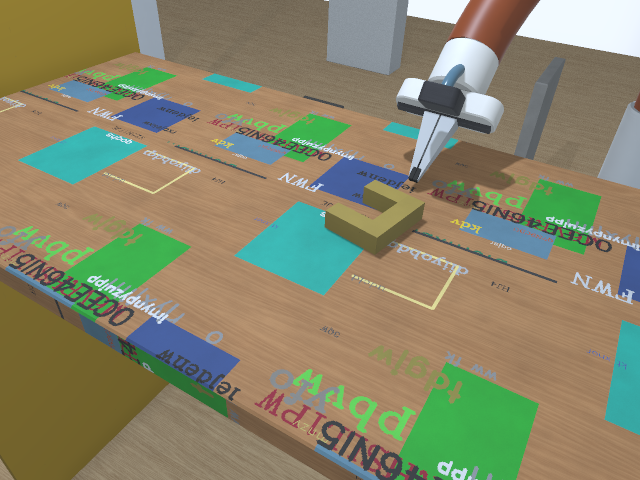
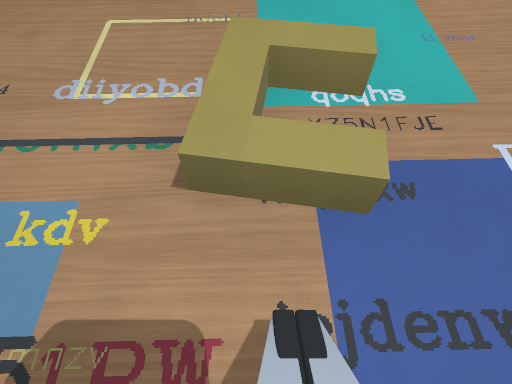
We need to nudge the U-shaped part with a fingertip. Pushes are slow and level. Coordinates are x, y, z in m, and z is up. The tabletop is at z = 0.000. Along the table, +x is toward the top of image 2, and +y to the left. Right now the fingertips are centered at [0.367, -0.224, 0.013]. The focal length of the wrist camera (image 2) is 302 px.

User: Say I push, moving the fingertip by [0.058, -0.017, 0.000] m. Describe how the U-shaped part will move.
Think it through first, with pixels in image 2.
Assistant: The push goes from [293, 321] to [329, 156].
In image 2, it goes mostly up.
The center of mass is at [277, 100].
The push's line passes right of the center of mass.
Pushing up, right of the center of mass, turns it counterclockwise.
Answer: It slides, and turns counterclockwise by about 10° (seen from above).

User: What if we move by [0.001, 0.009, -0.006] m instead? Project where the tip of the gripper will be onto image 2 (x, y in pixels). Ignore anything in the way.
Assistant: [261, 321]
